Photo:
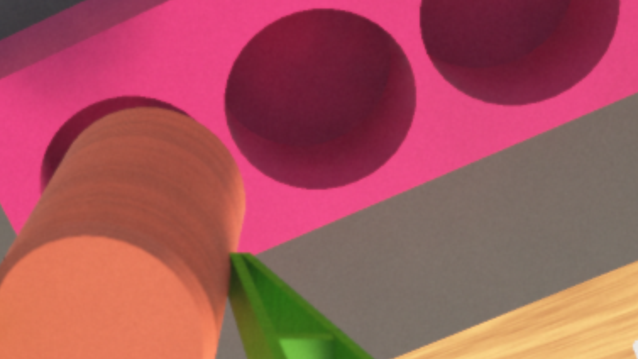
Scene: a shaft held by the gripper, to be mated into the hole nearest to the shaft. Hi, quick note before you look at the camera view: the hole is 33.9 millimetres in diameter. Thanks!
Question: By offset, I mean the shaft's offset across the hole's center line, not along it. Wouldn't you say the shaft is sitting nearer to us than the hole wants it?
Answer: Yes
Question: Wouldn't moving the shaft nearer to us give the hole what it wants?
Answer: No
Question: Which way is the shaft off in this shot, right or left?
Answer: It's off to the right.
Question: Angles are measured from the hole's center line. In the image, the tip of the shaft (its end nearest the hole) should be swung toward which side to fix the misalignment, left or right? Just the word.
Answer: left
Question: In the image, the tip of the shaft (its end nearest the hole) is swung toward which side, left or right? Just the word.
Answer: right
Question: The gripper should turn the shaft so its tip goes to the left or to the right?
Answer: So the tip goes to the left.
